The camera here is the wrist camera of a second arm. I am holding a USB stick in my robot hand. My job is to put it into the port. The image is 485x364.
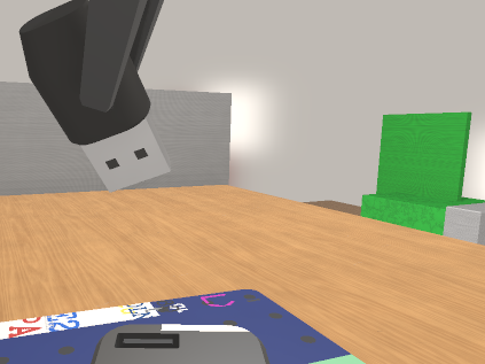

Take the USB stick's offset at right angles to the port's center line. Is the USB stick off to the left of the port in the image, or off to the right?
It's off to the left.

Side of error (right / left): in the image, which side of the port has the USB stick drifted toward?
Left

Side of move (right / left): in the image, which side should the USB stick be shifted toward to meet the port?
Right

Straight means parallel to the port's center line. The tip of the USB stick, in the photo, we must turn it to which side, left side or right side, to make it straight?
left

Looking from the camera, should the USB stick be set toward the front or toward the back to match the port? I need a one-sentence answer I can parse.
It should be set toward the front.

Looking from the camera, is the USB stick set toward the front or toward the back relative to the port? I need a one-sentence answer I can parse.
It is set toward the back.

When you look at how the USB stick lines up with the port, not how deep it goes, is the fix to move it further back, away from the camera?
No

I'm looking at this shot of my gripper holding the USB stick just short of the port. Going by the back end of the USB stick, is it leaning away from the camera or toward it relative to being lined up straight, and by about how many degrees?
Toward the camera, 23°

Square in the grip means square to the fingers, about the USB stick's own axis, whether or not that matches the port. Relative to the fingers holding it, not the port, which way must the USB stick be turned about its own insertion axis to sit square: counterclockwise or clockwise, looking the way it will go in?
Counterclockwise

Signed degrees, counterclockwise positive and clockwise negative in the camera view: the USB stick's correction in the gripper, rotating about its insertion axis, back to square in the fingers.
5°
